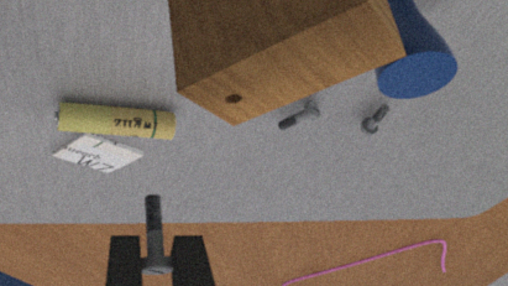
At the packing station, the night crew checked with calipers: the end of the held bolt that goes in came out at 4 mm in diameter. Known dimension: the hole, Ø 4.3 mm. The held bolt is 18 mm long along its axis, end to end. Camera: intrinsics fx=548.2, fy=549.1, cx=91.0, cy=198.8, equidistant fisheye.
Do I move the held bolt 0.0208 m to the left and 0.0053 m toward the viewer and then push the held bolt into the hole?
Not yet. That move goes the wrong way. Move the held bolt 0.0208 m to the right and 0.0053 m toward the viewer. Then guide it straight in.
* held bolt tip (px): (152, 196)
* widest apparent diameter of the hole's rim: 18 px
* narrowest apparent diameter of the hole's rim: 9 px
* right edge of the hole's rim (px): (242, 98)
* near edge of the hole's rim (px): (233, 94)
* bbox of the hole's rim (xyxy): [224, 94, 242, 103]
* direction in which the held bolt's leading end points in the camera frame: [-0.01, -0.93, 0.36]
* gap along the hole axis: 0.0210 m
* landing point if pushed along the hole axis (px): (148, 117)
